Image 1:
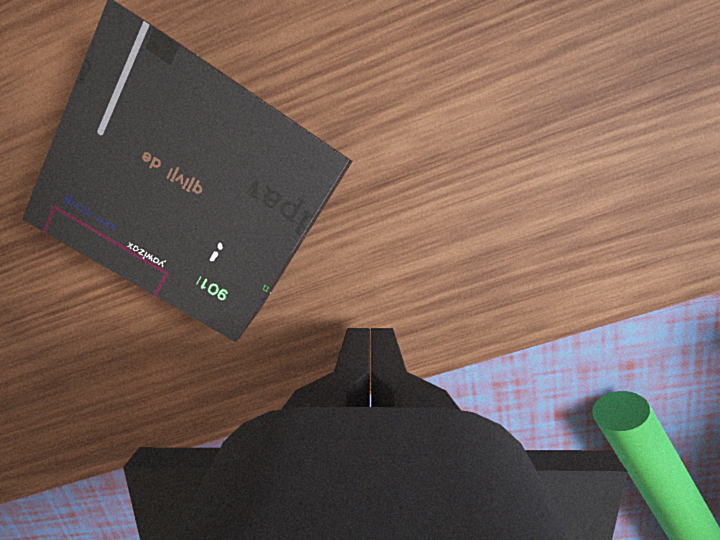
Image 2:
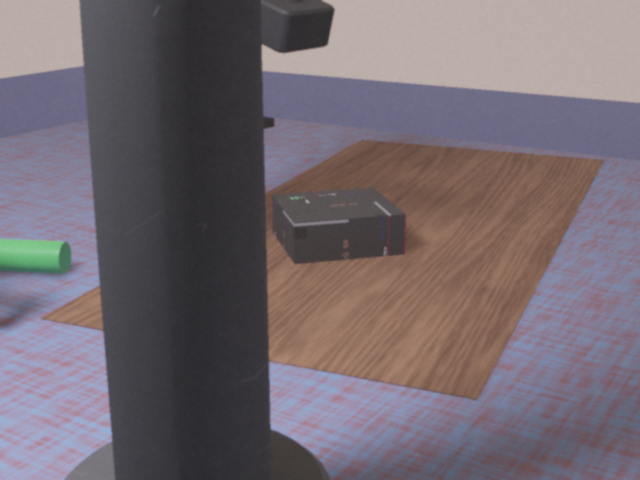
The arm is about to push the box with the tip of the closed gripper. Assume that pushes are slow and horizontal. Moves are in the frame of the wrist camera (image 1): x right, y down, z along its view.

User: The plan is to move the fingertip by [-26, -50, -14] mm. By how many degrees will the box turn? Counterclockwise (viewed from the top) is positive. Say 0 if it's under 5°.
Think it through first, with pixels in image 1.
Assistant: The push goes from [370, 358] to [287, 205].
In image 1, it goes mostly up.
The center of mass is at [200, 187]. Projected to the push's height, it's at [193, 188].
The push's line passes right of the center of mass.
Pushing up, right of the center of mass, turns it counterclockwise.
Answer: 21

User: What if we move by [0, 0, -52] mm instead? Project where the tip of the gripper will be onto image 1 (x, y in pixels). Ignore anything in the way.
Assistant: [377, 420]

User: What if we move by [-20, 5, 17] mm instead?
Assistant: [317, 361]

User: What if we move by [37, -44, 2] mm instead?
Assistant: [475, 229]

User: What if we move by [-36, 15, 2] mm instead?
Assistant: [265, 400]
